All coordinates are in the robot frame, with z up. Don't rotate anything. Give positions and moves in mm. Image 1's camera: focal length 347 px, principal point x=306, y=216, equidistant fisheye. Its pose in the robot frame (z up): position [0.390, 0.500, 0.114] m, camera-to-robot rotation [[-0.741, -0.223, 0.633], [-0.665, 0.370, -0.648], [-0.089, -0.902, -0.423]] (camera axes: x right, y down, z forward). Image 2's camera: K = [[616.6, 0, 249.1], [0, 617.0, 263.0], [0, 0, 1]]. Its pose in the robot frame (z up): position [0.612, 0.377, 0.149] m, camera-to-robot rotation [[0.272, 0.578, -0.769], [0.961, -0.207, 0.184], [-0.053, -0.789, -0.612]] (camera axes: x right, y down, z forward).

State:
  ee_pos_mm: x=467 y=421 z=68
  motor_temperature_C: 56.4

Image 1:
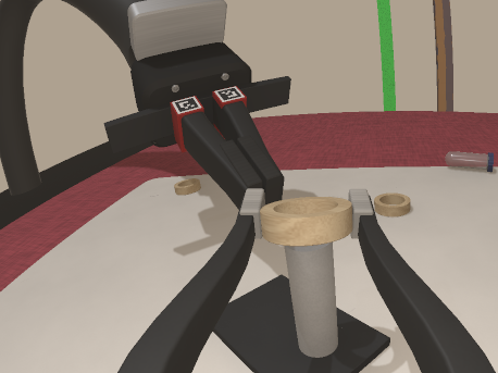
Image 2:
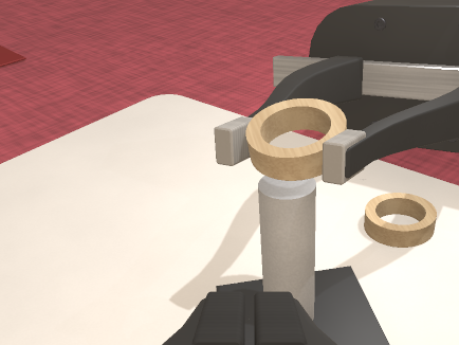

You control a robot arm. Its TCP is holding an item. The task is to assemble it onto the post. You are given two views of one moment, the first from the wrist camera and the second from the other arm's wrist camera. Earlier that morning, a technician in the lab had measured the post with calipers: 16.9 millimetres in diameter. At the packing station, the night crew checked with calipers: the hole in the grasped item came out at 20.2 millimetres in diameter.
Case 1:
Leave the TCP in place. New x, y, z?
x=467 y=421 z=68
